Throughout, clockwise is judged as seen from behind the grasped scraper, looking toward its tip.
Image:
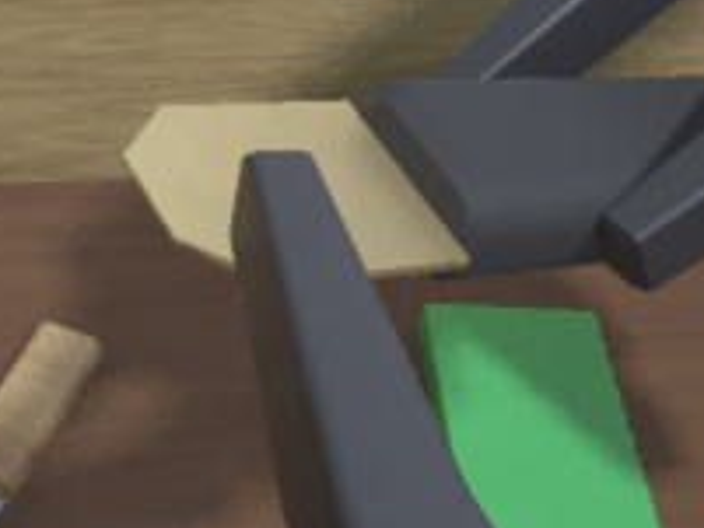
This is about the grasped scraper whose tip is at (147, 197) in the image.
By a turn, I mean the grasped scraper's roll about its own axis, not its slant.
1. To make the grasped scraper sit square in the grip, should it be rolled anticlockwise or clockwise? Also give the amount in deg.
11° clockwise
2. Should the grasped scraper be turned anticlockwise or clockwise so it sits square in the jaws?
Clockwise
